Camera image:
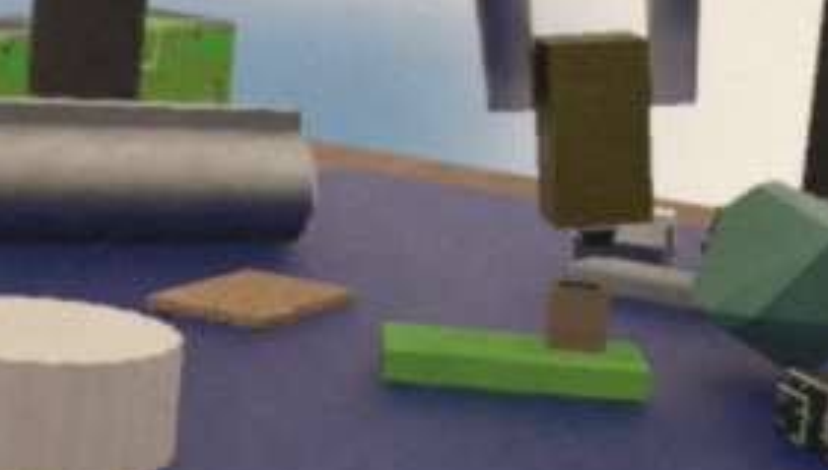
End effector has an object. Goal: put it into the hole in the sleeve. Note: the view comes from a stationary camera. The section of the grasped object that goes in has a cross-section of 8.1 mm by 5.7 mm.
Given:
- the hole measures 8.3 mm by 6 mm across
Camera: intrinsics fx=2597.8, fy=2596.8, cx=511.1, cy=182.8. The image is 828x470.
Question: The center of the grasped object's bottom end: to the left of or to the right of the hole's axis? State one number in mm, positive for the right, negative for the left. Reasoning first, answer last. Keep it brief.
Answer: Bottom at (596, 244), hole at (580, 285)
Gap along the axis ≈ 9.9 mm
Pushed straight in, it lands at (591, 290)
Its miss has a component of 12.2 px to the right
Scale that way ≈ 4.66 px/mm
Offset = 12.2 / 4.66 = 2.6 mm
So: 2.6
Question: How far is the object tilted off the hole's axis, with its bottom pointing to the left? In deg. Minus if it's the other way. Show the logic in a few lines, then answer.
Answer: Bottom at (596, 244)
30 mm back along its center line: (591, 105)
If it were straight, that would be at (611, 105)
The difference has a component of 20.4 px to the left
At about 4.73 px/mm, that's 20.4 / 4.73 = 4.3 mm
Its top leans asin(4.3 / 30) = 8° that way, so its bottom points to the right
So: -8
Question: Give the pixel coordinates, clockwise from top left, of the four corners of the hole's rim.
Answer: (559, 280), (597, 284), (601, 289), (562, 286)
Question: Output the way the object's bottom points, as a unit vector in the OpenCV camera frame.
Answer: [0.04, 0.99, 0.15]
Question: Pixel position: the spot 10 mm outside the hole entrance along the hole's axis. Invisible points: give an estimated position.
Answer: (585, 239)
